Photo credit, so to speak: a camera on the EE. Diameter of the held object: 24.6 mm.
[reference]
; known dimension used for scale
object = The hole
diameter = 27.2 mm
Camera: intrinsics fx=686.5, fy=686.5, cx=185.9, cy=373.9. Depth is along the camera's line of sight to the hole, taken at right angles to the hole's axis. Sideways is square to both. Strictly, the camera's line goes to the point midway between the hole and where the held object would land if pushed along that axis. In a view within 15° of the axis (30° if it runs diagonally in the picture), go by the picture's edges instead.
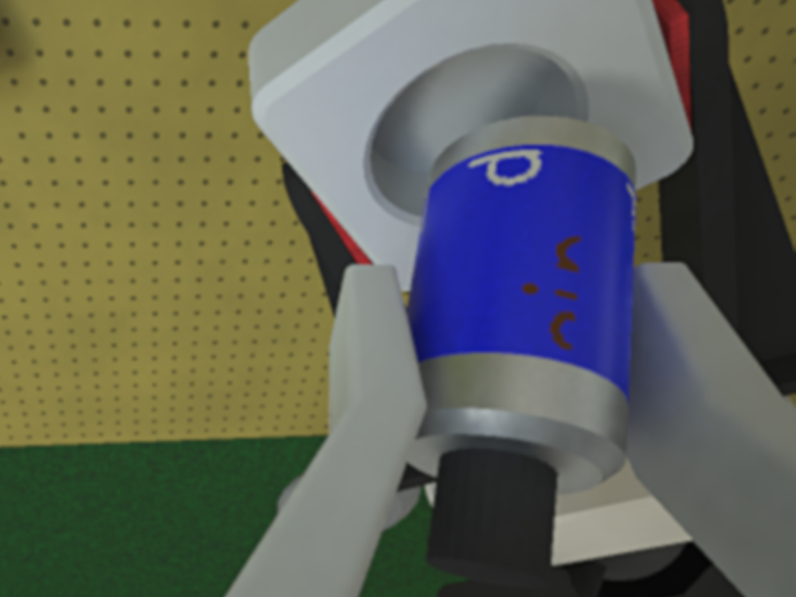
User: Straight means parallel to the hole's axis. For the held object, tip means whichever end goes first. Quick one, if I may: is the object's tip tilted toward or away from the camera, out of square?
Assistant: Toward

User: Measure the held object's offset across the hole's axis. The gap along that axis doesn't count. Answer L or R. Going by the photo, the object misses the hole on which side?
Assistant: R

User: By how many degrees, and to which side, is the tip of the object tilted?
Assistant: 20° to the right

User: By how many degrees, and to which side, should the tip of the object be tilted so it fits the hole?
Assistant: 20° to the left
